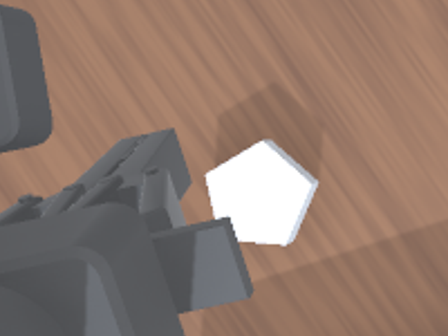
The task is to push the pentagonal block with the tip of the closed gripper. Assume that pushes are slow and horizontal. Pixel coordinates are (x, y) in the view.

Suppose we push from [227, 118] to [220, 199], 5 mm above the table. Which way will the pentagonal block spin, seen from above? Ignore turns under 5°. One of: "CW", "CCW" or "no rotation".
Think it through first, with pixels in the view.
In the view, it goes mostly down.
The center of mass is at [261, 195].
The push's line passes left of the center of mass.
Pushing down, left of the center of mass, turns it counterclockwise.
Answer: CCW
